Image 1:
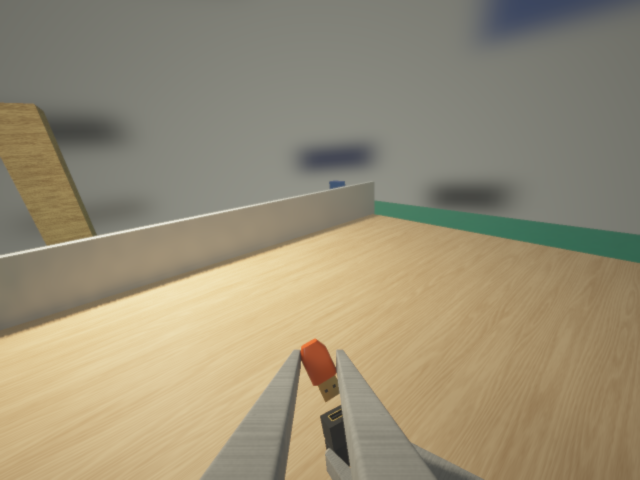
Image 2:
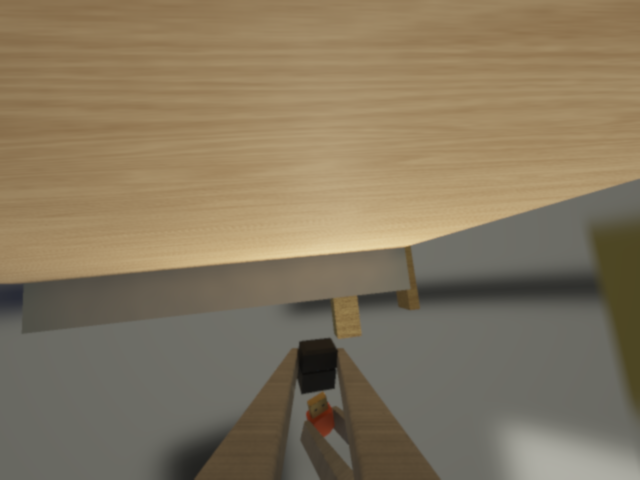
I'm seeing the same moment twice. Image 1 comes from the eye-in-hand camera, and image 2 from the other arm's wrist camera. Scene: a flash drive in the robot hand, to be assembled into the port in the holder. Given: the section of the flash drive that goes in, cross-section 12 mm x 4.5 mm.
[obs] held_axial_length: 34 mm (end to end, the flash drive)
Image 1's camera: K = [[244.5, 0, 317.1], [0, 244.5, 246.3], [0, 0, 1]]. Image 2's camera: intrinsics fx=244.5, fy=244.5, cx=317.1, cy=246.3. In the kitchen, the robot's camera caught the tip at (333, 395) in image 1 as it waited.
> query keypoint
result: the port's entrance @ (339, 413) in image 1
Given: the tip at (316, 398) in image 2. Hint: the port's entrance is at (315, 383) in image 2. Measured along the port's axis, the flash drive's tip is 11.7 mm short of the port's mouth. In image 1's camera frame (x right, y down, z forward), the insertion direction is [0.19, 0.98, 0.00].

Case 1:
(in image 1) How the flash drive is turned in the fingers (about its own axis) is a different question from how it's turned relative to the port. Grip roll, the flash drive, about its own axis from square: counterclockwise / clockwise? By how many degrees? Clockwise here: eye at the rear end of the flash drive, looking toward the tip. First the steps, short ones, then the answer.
Across its tip, its midline runs from (324, 400) to (342, 389)
Square in the fingers, that would run from (324, 399) to (342, 391)
So it's rolled about 12° counterclockwise
=> Counterclockwise, 12 degrees

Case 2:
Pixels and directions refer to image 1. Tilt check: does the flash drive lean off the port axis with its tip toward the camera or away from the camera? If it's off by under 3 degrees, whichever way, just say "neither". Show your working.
Tip at (333, 395)
30 mm back along its center line: (311, 349)
If it were straight, that would be at (323, 345)
The difference has a component of 0.2 px away from the camera
At about 0.68 px/mm, that's 0.2 / 0.68 = 0.3 mm
Its rear end leans asin(0.3 / 30) = 1° that way, so its tip points toward the camera
=> neither

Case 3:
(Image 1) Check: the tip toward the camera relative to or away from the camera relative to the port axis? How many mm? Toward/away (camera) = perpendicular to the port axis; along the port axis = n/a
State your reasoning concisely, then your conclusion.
Image 1: tip at (333, 395), port at (339, 413)
Image 2: tip at (316, 398), port at (315, 383)
Let g be the gap along the axis, d the offset away from image 1's camera, and s the offset to the right in image 1
s ≈ -1.4 mm
In image 1 it looks 9.3 mm out along the axis: 0.83 g + 0.56 d = 9.3
In image 2 it looks 8.3 mm out along the axis: 0.74 g - 0.51 d + 0.44 s = 8.3
Solving: g = 11.6 mm, d = -0.6 mm
=> Toward, 0.6 mm

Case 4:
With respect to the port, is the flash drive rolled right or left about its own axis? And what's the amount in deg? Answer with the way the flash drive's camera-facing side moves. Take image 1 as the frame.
Left, 13 degrees

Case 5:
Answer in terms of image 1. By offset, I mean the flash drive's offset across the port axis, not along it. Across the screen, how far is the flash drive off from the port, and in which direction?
1.4 mm to the left

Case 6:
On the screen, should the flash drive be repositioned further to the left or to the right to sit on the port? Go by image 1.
It should be repositioned further to the right.

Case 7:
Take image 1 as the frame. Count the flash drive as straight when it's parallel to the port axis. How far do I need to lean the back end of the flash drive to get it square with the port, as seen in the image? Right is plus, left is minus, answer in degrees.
14°

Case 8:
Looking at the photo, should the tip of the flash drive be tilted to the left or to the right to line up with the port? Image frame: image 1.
To the left.

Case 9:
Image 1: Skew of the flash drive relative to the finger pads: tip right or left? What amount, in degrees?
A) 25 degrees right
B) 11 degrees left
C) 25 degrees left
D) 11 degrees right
A

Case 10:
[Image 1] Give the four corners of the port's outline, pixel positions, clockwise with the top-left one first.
(328, 416), (346, 406), (350, 411), (332, 420)

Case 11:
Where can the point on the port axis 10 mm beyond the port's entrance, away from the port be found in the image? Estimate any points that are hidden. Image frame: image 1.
(336, 397)

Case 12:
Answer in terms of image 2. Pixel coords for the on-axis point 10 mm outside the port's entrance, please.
(314, 396)

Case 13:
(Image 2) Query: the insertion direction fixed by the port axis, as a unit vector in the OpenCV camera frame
[0.07, -0.97, -0.23]

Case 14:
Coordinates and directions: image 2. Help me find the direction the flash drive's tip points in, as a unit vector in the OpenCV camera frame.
[-0.12, -0.91, -0.38]

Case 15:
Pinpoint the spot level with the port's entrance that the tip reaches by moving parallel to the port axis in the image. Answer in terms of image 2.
(317, 382)

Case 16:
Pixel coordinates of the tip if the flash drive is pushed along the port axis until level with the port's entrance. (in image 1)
(337, 414)

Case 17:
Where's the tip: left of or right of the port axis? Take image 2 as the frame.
Right

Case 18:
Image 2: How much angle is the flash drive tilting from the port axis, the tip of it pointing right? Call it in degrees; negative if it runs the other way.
-10

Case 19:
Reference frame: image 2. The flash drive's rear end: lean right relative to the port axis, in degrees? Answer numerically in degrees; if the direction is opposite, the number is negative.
+10
